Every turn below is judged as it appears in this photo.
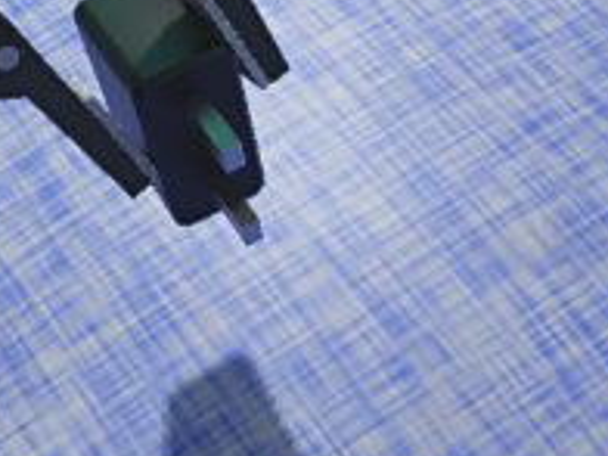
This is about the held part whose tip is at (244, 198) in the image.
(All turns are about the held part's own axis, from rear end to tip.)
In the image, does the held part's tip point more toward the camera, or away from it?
Toward
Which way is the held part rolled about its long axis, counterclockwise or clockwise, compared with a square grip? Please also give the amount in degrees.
Clockwise, 14 degrees
